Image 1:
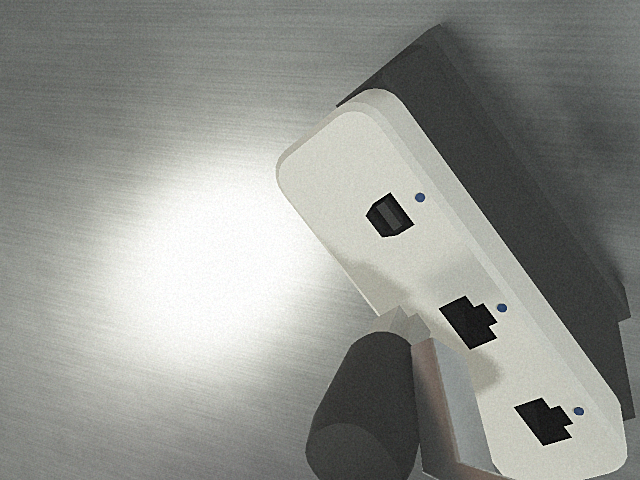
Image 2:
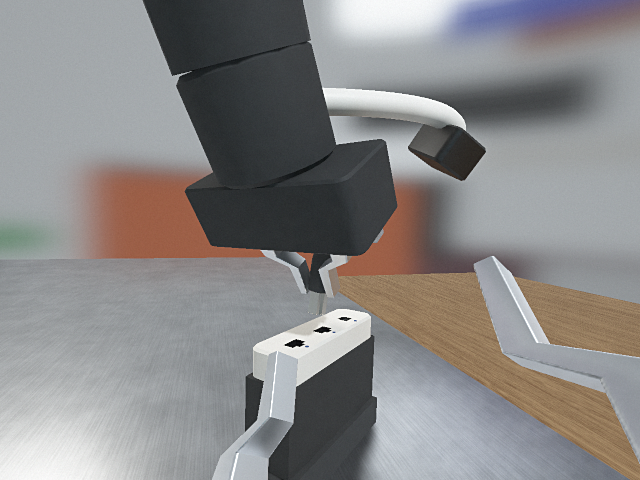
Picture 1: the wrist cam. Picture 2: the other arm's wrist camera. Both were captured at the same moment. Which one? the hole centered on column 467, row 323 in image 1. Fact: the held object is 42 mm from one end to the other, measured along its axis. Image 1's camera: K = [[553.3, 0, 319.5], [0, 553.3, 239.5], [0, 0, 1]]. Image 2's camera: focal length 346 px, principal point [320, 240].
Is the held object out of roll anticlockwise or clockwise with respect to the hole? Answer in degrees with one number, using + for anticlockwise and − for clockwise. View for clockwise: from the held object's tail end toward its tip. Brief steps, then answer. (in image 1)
Across its tip, its midline runs from [387, 311] to [418, 354]
Matched to the hole, that would run from [387, 311] to [418, 354]
So it's rolled about 0°
Answer: 0

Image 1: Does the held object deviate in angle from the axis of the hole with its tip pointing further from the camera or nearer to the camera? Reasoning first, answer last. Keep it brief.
Tip at [402, 333]
30 mm back along its center line: [371, 418]
If it were straight, that would be at [362, 432]
The difference has a component of 15.0 px nearer to the camera
At about 4.35 px/mm, that's 15.0 / 4.35 = 3.4 mm
Its tail end leans asin(3.4 / 30) = 7° that way, so its tip points further from the camera
Answer: Further

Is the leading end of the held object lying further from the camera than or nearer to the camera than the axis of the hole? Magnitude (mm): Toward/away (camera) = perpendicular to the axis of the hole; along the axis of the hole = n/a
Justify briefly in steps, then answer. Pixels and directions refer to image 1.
Image 1: tip at [402, 333], hole at [467, 323]
Image 2: tip at [316, 312], hole at [322, 329]
Let g be the gap along the axis, d the offset away from image 1's camera, and s the offset to the right in image 1
s ≈ -12.2 mm
In image 1 it looks 5.5 mm out along the axis: 0.55 g + 0.83 d + 0.07 s = 5.5
In image 2 it looks 11.1 mm out along the axis: 0.95 g - 0.04 d - 0.32 s = 11.1
Solving: g = 7.7 mm, d = 2.6 mm
Answer: Further, 2.6 mm

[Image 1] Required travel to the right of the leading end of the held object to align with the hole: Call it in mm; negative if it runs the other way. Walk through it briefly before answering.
Tip at [402, 333], hole at [467, 323]
Gap along the axis ≈ 7.8 mm
Pushed straight in, it lands at [410, 313]
Its miss has a component of 56.9 px to the left
Scale that way ≈ 4.66 px/mm
Offset = 56.9 / 4.66 = 12.2 mm
Answer: 12.2

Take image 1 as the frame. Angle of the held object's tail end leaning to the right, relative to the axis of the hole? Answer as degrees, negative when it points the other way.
1
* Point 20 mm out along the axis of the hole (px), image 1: [453, 380]
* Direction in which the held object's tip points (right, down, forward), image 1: [0.31, -0.32, 0.90]
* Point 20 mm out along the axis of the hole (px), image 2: [323, 298]
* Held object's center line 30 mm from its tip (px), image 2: [323, 268]
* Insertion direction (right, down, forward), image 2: [-0.03, 1.00, 0.07]
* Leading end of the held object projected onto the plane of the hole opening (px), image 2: [316, 323]
